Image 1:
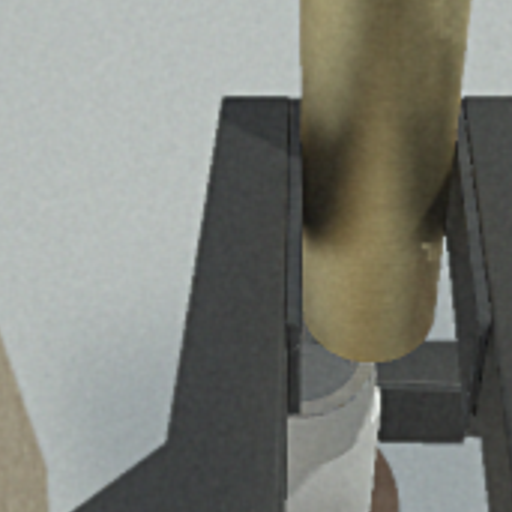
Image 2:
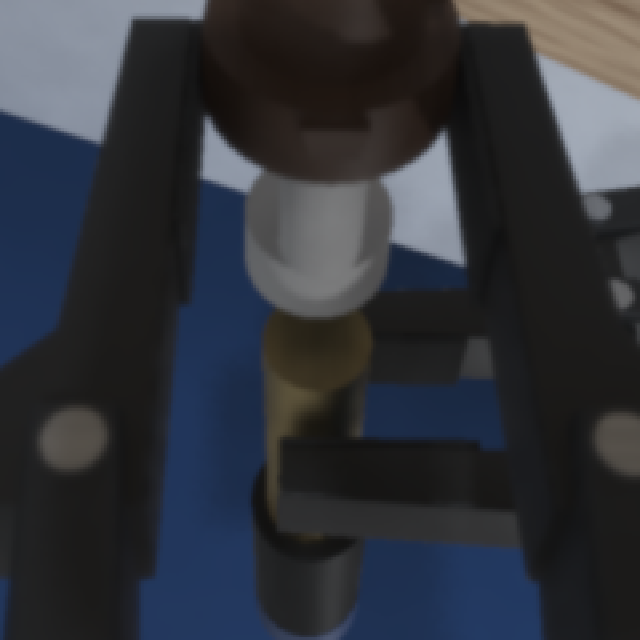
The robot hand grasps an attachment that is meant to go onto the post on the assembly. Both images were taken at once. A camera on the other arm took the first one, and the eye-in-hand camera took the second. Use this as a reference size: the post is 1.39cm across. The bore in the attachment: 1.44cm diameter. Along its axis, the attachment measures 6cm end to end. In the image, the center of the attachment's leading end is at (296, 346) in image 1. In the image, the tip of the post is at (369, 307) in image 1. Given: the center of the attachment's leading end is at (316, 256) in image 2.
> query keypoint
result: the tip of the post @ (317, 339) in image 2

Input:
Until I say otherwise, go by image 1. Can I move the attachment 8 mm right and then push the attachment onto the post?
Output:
Yes. It's already straight, so go ahead.
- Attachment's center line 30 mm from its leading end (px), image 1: (294, 489)
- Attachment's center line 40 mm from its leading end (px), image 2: (330, 32)
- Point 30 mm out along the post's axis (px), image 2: (322, 200)
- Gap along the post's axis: 7 mm
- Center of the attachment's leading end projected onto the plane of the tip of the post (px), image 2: (315, 286)
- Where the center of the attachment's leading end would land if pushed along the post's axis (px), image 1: (295, 306)

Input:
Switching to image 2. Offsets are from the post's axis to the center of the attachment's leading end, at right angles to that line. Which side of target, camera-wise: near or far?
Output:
Far.

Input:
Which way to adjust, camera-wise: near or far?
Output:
Near.
